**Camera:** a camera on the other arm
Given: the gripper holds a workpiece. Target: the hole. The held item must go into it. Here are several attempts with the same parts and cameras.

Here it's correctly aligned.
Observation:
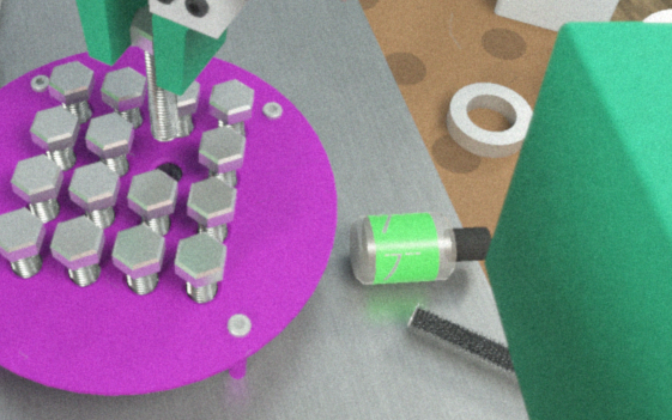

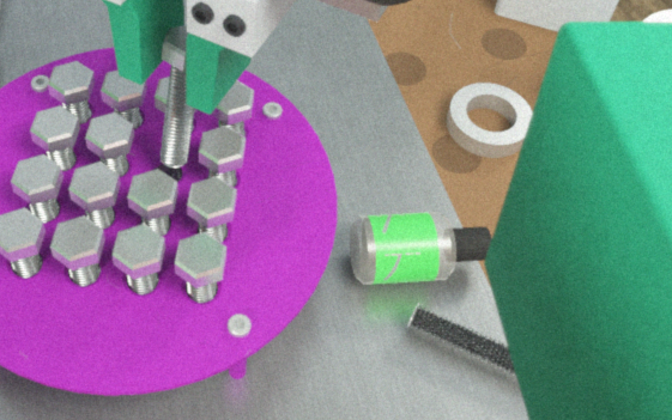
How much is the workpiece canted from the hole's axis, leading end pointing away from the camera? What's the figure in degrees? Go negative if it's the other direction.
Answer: -8
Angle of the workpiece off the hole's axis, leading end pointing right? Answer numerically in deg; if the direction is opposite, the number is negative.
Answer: -8
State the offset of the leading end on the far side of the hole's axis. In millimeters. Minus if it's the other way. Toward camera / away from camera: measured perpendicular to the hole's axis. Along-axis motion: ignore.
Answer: -2
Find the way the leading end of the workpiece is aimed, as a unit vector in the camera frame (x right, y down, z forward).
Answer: [-0.12, 0.75, 0.65]

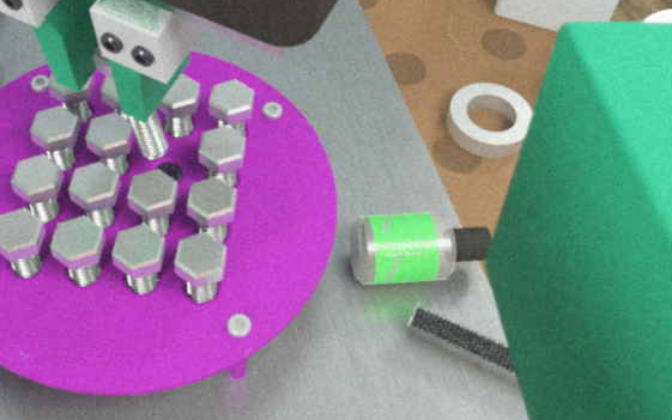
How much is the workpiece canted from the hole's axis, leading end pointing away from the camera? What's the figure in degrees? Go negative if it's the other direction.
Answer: 0
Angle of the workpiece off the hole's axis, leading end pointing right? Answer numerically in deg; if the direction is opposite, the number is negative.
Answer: 9
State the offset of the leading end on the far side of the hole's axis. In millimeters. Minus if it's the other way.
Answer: 0
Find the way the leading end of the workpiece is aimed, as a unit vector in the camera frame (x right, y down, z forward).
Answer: [0.16, 0.63, 0.76]

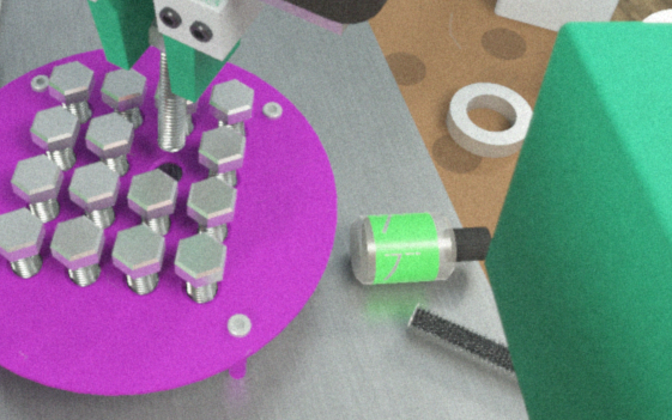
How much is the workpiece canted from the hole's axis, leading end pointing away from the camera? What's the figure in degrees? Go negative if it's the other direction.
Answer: -6
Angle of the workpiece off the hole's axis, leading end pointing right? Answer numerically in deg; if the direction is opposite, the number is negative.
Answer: -4
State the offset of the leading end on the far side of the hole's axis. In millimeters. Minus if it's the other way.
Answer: 1
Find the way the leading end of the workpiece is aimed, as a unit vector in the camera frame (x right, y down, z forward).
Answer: [-0.06, 0.73, 0.68]

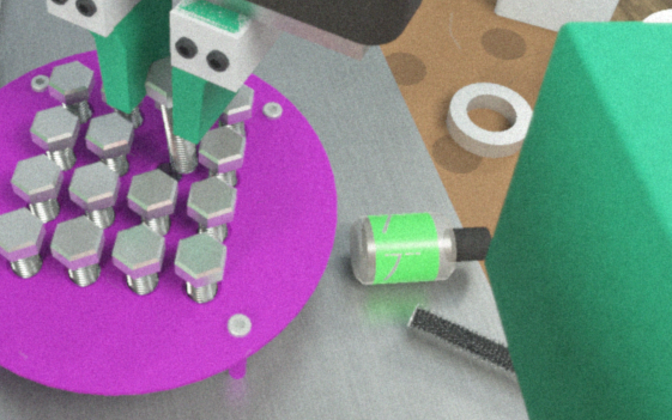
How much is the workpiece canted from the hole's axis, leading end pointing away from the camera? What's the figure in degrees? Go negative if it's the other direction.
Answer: 5
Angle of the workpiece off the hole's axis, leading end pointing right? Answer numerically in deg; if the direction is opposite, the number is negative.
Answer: 3
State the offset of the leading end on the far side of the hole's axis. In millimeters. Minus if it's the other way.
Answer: 0
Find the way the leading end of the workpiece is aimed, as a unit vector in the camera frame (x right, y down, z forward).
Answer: [0.05, 0.58, 0.81]

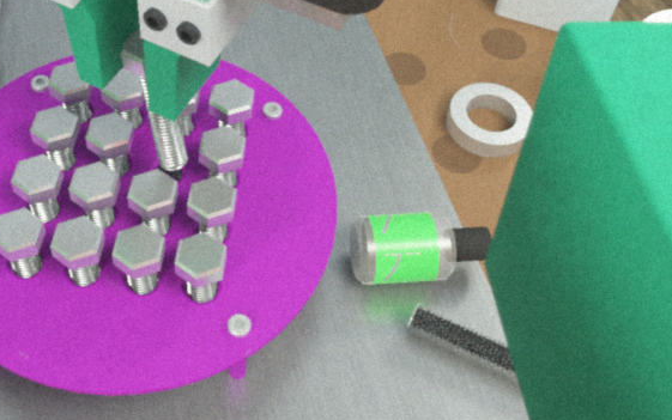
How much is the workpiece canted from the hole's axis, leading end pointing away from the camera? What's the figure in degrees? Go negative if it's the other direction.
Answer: -4
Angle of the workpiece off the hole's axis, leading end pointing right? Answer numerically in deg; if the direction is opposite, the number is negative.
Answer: 6
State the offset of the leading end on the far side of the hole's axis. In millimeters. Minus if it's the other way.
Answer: -10
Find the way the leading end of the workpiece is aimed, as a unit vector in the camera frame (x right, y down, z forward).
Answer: [0.11, 0.70, 0.71]

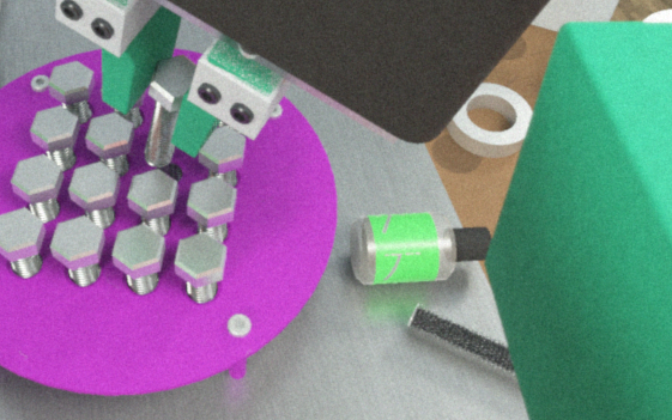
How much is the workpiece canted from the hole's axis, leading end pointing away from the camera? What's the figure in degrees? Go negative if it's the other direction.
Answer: 12
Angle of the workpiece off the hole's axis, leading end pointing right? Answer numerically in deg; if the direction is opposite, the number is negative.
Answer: -9
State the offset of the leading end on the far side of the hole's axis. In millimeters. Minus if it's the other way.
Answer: -3
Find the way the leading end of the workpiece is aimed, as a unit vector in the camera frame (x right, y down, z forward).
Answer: [-0.16, 0.49, 0.86]

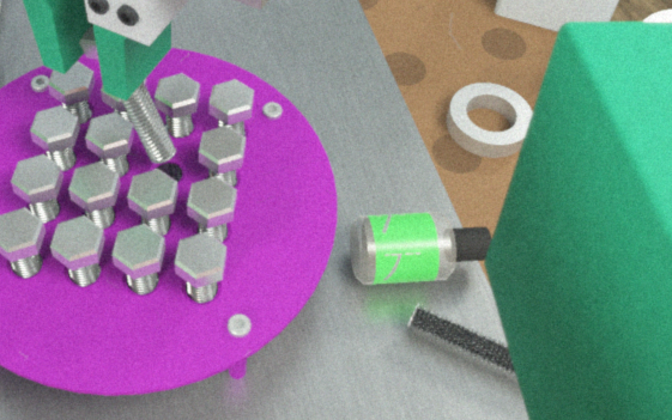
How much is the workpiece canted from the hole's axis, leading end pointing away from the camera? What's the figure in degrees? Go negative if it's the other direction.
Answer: -18
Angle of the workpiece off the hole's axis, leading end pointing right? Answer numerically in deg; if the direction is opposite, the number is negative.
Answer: 18
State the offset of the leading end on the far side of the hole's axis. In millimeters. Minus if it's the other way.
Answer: -2
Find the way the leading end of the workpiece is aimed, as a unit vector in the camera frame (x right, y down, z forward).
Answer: [0.34, 0.79, 0.51]
